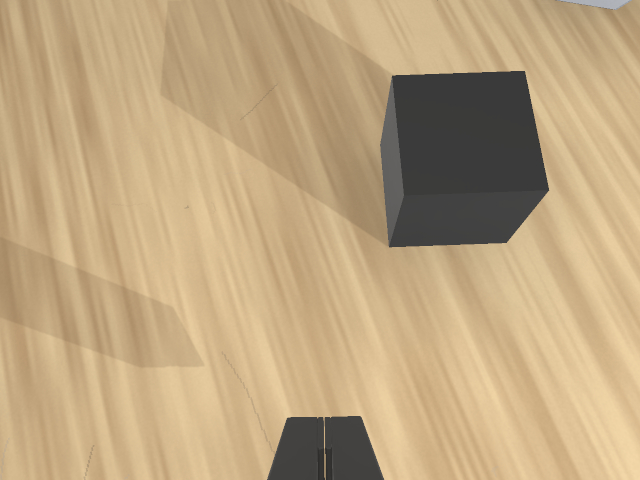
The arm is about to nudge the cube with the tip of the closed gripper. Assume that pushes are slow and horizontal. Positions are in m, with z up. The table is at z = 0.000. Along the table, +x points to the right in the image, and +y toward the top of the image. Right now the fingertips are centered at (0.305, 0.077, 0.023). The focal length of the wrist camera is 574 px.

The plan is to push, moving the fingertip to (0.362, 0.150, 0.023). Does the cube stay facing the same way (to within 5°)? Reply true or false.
false

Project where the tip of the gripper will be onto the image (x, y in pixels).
(532, 153)

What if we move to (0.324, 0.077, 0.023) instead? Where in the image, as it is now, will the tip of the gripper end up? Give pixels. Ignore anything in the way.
(408, 443)
